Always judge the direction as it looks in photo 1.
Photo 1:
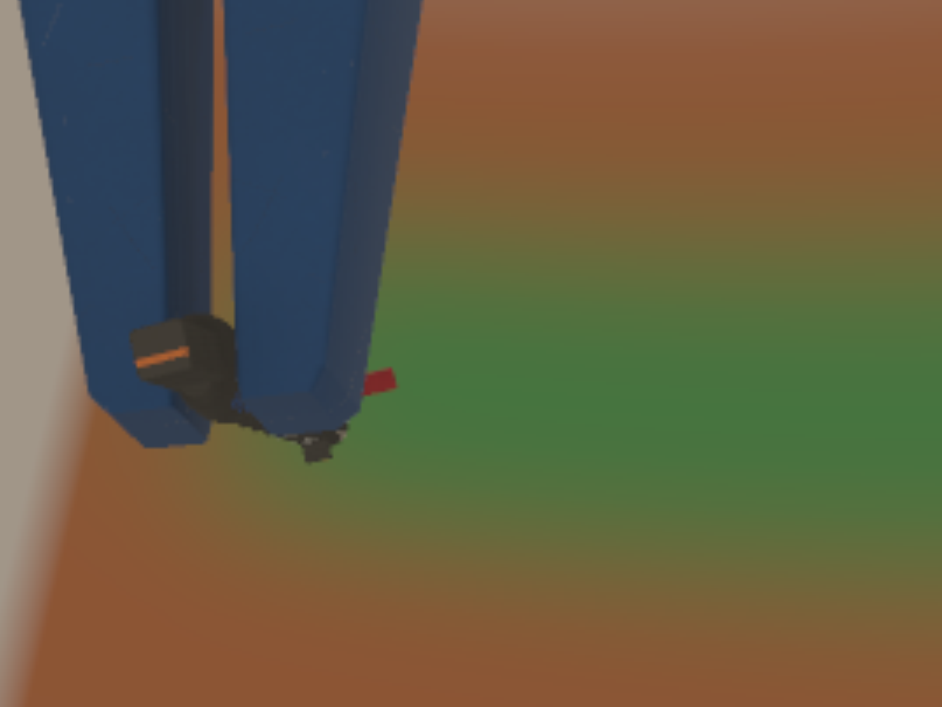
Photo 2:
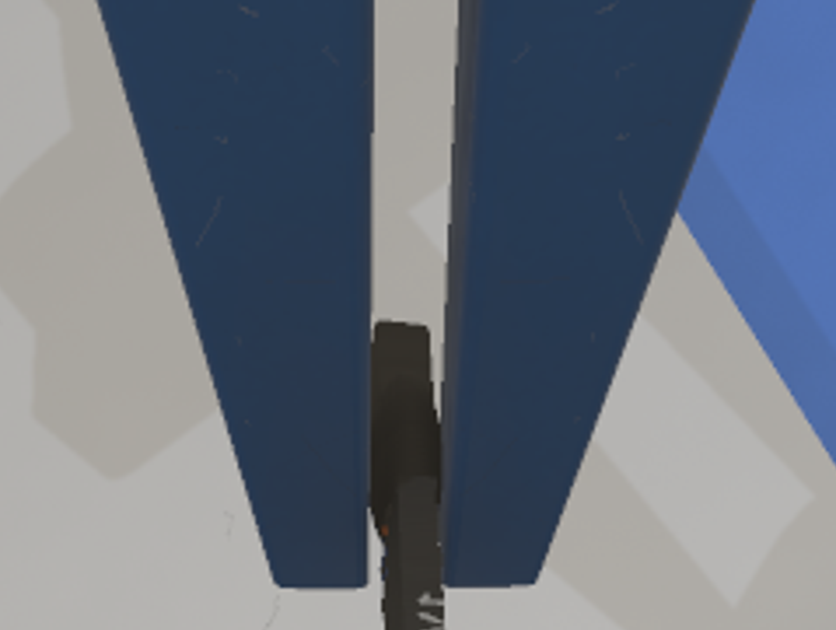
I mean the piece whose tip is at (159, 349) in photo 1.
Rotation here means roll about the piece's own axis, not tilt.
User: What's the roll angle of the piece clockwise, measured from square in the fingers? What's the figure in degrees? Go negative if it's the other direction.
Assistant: -8
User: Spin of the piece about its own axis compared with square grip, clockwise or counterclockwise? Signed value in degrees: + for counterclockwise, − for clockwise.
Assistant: +8
